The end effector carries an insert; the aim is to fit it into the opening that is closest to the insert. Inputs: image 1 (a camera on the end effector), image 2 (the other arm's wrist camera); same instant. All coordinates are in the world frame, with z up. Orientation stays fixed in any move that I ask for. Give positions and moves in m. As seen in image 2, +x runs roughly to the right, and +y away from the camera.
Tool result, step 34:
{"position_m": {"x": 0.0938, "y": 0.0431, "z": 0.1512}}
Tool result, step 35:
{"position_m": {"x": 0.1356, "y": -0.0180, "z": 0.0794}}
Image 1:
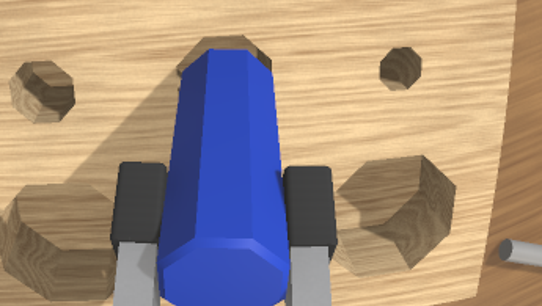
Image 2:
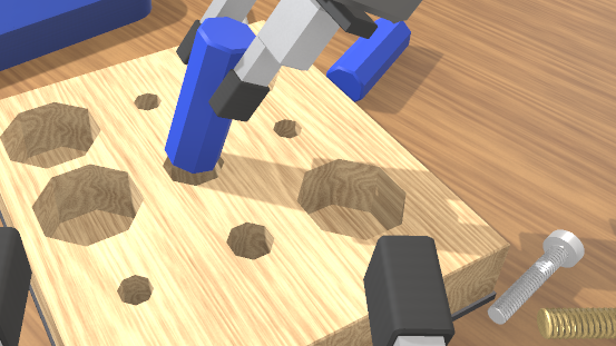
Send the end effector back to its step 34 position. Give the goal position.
{"x": 0.0938, "y": 0.0431, "z": 0.1512}
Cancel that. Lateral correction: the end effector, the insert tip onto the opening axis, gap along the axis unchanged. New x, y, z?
{"x": 0.1363, "y": -0.0177, "z": 0.0794}
